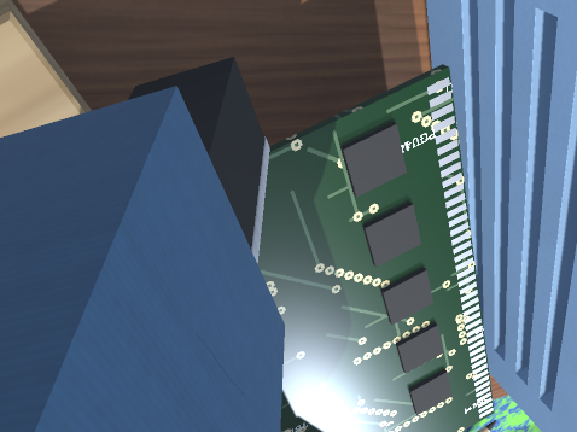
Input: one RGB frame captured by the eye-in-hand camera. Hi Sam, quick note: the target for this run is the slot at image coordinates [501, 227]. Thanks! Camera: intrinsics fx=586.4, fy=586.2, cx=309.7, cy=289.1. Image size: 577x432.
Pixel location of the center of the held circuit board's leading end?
(475, 280)
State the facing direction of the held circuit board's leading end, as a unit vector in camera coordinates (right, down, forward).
[0.88, -0.45, 0.12]
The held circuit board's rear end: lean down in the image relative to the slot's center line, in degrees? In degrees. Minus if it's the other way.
-1
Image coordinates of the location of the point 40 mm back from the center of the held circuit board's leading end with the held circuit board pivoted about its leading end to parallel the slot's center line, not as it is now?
(286, 384)
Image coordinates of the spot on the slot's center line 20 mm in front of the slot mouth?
(410, 276)
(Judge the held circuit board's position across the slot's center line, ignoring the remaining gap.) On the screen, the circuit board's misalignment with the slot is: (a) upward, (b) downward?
(b) downward
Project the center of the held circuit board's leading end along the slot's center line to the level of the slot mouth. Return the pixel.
(515, 258)
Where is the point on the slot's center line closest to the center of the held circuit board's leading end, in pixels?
(461, 248)
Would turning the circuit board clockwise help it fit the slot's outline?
Yes.
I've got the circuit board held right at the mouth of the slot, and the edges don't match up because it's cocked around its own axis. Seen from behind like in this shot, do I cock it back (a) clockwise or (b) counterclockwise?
a
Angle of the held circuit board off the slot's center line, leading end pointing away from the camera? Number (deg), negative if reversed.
-1
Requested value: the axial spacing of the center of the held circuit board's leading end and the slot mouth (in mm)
9 mm
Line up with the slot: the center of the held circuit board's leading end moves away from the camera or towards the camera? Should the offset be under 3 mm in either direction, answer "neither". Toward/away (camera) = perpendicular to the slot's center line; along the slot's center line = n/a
neither
